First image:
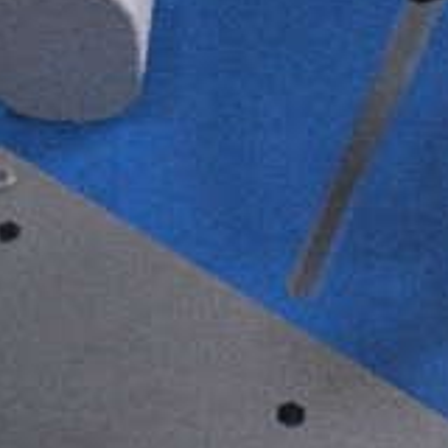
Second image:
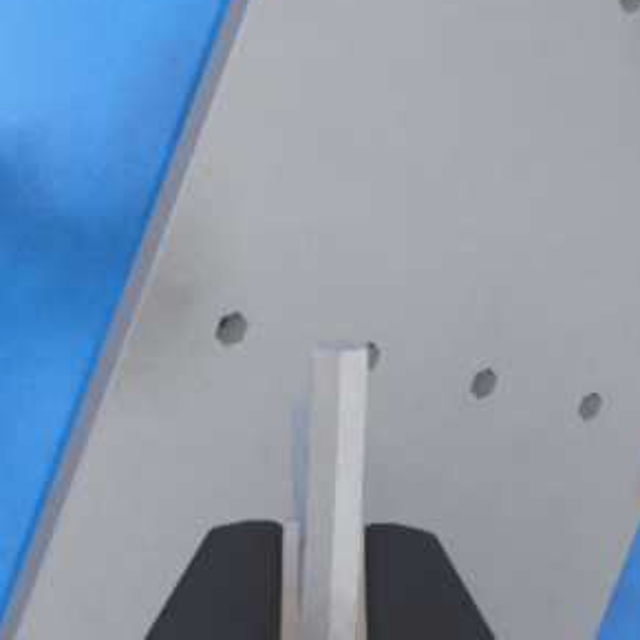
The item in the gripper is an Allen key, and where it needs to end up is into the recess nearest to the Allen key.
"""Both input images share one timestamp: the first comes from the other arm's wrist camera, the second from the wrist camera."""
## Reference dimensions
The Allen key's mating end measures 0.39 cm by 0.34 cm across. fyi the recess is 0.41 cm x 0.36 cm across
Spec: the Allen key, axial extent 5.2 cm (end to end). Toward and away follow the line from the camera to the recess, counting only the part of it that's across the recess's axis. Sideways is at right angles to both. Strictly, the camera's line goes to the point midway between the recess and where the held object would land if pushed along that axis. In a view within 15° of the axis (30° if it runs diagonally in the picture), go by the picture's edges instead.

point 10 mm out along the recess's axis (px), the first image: (293, 371)
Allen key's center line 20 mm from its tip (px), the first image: (367, 136)
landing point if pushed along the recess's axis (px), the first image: (295, 395)
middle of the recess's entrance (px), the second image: (231, 329)
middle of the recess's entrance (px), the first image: (290, 414)
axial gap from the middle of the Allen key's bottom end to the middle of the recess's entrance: 21.8 mm
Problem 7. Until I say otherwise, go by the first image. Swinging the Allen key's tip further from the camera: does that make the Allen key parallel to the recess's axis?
yes
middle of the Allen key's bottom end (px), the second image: (308, 418)
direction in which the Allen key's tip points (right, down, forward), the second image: [-0.05, -0.06, 1.00]
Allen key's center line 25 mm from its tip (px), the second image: (316, 498)
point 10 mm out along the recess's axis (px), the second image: (276, 364)
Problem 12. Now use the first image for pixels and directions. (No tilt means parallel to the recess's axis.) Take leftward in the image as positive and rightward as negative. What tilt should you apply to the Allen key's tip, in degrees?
-17.5°
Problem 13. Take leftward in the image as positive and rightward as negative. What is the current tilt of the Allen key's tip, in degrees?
17.5°
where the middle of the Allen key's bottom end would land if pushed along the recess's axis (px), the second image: (207, 335)
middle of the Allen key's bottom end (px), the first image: (301, 293)
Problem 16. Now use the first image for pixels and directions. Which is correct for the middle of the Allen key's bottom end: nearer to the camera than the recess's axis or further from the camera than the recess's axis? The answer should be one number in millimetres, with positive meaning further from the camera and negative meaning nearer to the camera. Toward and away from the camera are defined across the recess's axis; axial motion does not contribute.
+2.9
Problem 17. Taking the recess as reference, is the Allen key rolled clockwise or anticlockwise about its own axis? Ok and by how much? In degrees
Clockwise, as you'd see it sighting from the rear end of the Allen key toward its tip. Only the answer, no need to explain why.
anticlockwise, 17.6°
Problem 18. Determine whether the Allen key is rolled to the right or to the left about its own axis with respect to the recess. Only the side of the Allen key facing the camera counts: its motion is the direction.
right
